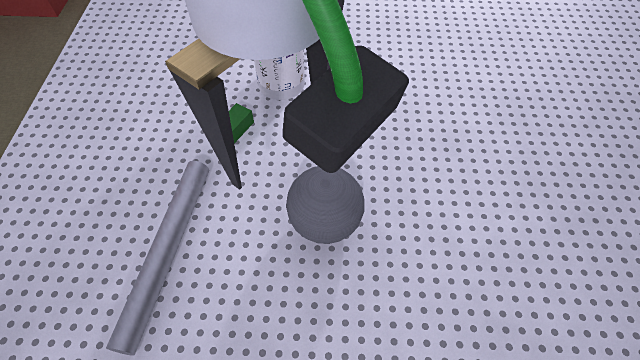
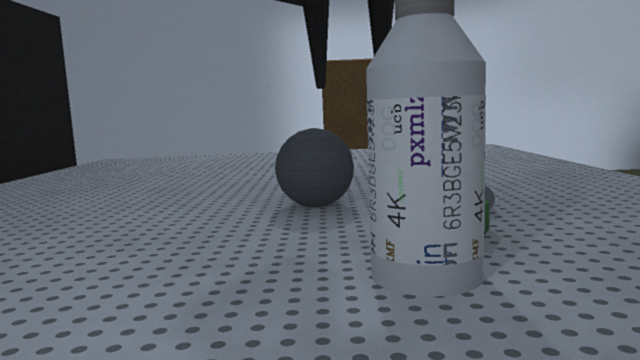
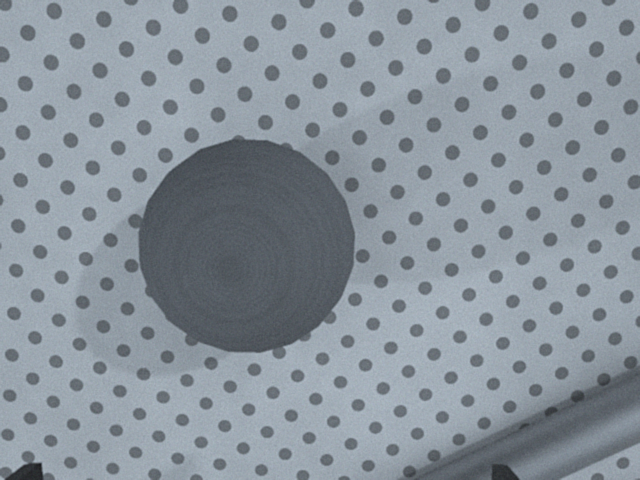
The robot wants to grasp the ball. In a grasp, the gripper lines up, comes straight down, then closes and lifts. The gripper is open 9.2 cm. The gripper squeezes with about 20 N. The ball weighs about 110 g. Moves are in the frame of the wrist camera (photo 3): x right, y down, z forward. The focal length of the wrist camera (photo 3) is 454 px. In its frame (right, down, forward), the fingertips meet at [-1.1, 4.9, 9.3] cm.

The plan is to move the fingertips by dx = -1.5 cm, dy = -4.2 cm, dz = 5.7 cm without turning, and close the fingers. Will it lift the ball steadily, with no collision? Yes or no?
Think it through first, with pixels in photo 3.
Open fingertips: [101, 258] and [379, 260]
Their height above the table: 4.0 cm
Way in: clear.
The fingers overlap it by 3.1 cm from their tips.
Width at the pads: 6.8 cm
Once gripped, the pads press on it about 10° from head-on.
Weight: about 110 g
Center of mass: [250, 245], 0.4 cm horizontally from the middle of where it's gripped
The pads can hold that.
Answer: Yes

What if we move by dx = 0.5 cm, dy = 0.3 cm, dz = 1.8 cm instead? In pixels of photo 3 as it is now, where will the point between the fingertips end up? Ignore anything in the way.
[296, 449]

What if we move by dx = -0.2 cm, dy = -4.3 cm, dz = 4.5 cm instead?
[276, 257]

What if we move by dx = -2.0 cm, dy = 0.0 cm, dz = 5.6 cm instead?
[225, 388]

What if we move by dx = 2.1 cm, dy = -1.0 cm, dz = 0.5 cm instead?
[369, 416]

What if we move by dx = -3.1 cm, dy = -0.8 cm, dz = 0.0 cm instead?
[117, 439]
